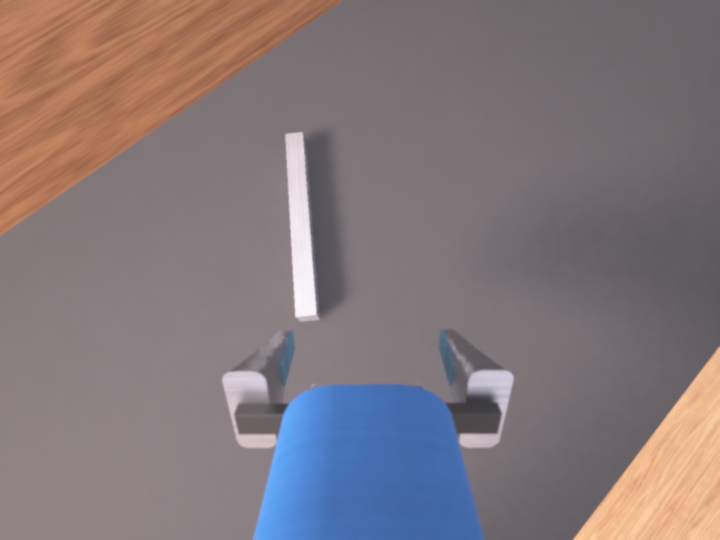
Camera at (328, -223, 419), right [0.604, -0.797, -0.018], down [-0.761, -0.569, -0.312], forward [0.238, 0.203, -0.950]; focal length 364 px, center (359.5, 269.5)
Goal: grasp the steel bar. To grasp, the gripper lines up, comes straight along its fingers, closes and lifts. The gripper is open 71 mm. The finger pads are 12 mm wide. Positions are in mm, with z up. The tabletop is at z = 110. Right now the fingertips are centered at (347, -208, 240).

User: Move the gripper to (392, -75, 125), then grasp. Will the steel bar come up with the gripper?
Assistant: Yes

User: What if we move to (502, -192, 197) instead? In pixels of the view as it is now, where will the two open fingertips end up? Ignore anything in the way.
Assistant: (429, 157) and (529, 156)

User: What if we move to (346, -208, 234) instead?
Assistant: (295, 342) and (436, 341)
